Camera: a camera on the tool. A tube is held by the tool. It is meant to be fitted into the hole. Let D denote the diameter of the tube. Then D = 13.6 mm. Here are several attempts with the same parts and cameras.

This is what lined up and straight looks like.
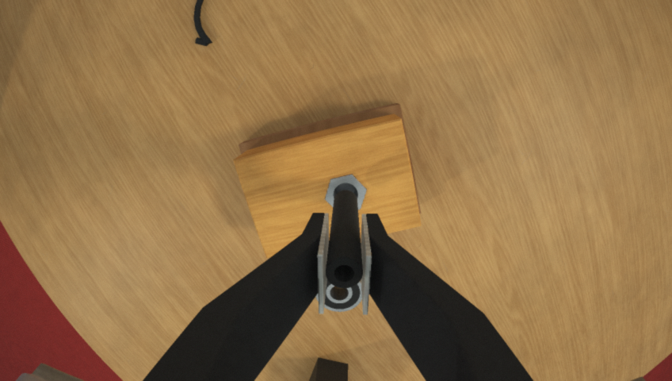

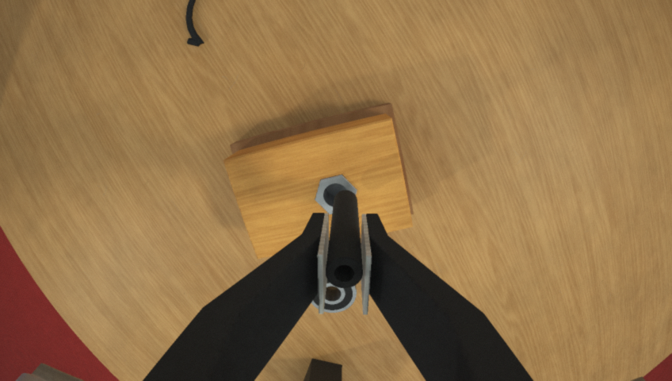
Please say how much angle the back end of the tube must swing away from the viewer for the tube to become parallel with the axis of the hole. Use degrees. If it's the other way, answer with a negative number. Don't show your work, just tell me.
0

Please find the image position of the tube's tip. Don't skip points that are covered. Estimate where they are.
[345, 201]

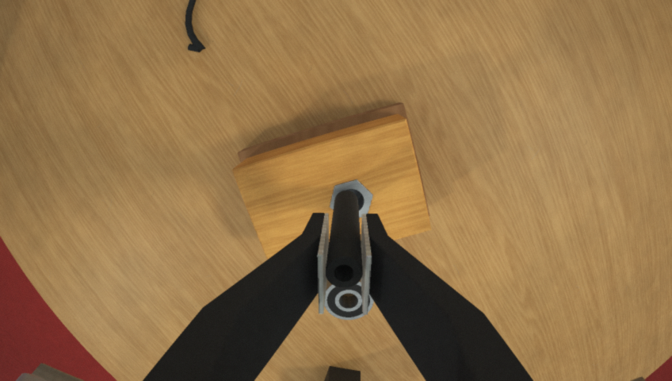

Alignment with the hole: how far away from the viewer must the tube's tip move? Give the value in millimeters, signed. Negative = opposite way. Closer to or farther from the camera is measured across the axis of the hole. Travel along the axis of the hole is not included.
0

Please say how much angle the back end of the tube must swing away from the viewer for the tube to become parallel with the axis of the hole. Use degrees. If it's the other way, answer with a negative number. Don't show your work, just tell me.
0

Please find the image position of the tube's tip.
[346, 201]

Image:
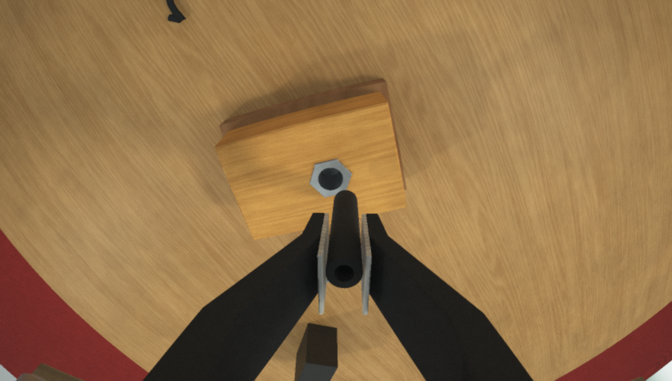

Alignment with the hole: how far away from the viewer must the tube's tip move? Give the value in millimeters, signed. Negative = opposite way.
-8

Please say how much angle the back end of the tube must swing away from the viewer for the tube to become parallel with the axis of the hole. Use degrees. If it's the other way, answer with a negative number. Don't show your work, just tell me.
+10

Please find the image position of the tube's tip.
[345, 201]

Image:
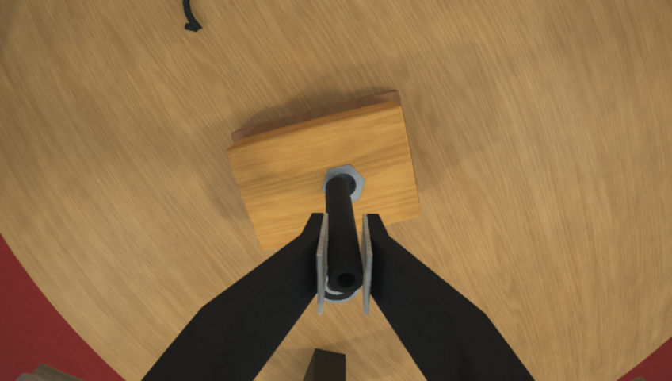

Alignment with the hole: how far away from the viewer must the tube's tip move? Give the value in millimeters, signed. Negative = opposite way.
+1

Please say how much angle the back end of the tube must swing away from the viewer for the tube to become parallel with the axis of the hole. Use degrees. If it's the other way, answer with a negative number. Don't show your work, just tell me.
-6

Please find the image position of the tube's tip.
[337, 188]
